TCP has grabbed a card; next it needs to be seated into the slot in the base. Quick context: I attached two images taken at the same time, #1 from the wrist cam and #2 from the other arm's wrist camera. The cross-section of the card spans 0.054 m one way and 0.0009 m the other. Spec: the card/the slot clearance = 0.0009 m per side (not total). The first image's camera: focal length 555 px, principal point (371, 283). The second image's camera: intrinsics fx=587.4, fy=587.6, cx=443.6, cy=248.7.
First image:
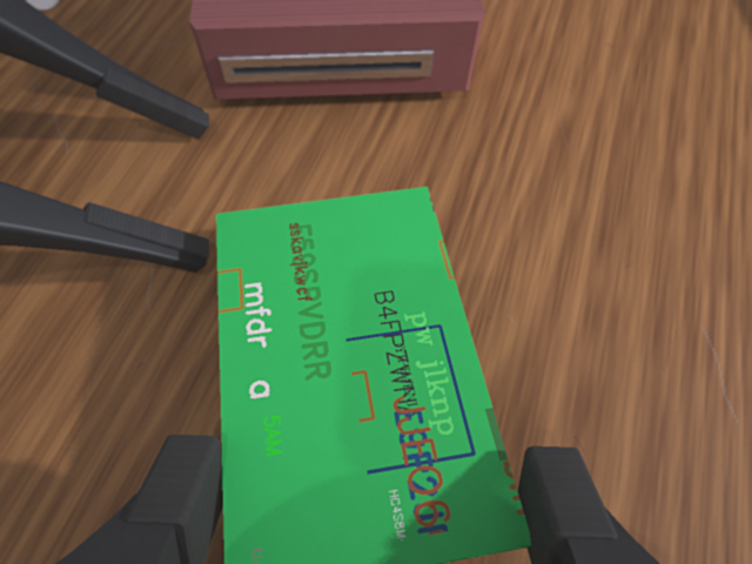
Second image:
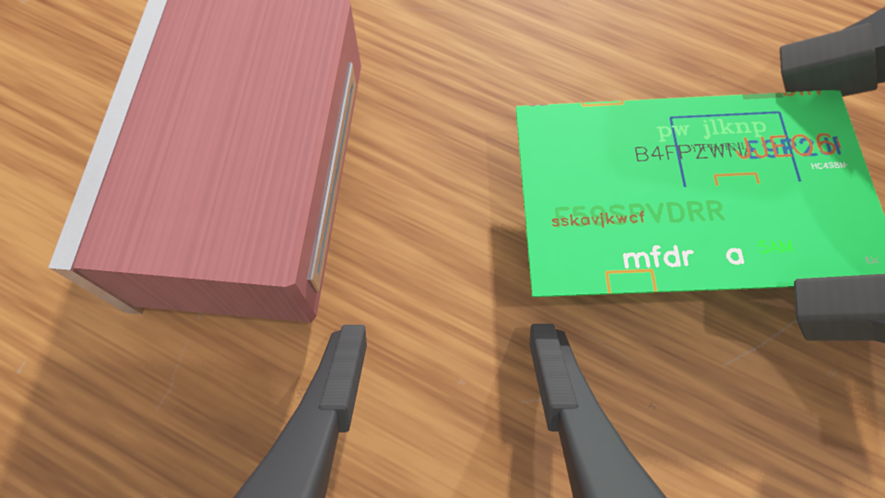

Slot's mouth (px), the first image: (327, 68)
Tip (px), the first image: (323, 200)
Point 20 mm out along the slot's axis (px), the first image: (328, 118)
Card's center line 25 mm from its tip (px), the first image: (336, 282)
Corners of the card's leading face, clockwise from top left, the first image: (221, 212), (421, 186), (421, 189), (222, 214)
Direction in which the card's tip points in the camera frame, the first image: [-0.17, -0.83, 0.53]
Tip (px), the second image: (523, 195)
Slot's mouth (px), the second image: (336, 171)
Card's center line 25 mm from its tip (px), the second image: (622, 190)
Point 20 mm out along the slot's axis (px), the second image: (414, 178)
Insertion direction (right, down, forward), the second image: [-1.00, -0.09, 0.02]
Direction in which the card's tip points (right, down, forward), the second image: [-1.00, 0.04, 0.04]
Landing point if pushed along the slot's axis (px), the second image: (336, 179)
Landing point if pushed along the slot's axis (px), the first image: (321, 70)
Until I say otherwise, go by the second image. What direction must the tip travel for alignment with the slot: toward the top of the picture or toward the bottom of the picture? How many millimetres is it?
2.0 mm up
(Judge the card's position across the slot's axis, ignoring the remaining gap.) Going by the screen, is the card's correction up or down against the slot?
The correction is up on the screen.
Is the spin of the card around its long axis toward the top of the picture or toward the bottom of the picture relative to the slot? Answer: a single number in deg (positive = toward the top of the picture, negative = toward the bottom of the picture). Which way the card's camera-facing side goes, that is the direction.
0
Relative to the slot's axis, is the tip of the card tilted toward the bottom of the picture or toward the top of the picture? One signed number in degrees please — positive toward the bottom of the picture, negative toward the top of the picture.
7
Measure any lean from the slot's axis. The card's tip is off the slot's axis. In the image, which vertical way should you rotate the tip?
Up
